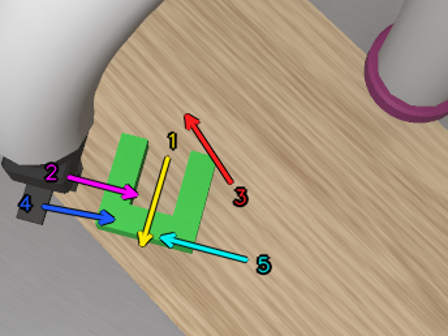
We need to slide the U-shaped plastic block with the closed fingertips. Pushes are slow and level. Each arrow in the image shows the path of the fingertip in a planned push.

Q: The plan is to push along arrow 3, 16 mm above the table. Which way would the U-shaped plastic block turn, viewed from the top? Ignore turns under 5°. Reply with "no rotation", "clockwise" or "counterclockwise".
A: counterclockwise
